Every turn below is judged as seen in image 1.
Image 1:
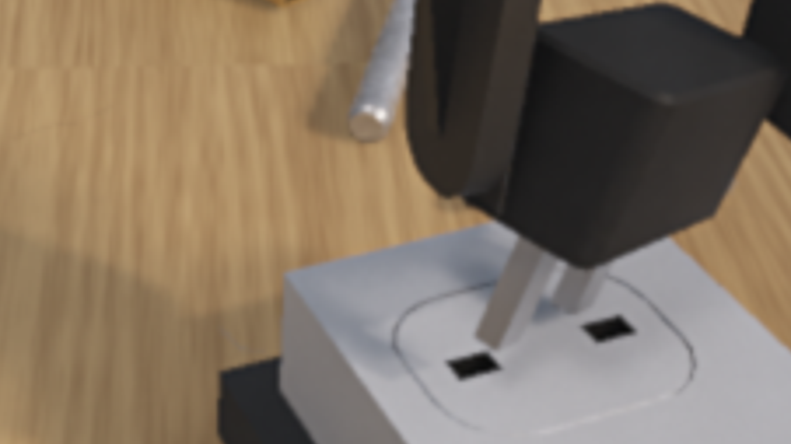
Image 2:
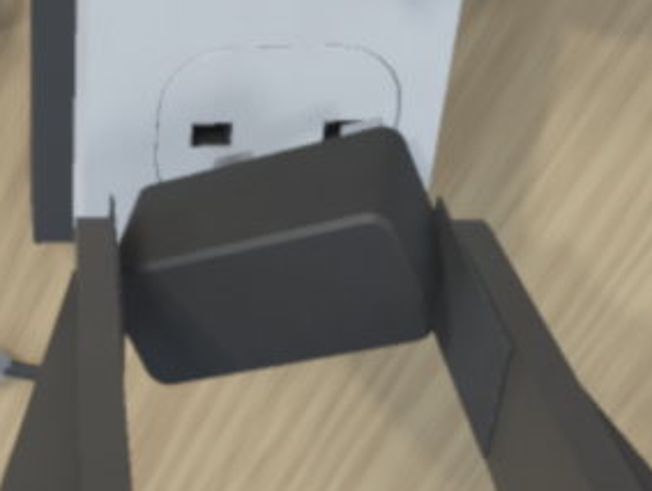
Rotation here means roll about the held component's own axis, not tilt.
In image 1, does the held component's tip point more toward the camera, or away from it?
away
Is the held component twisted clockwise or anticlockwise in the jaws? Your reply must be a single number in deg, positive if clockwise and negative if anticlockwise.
-27
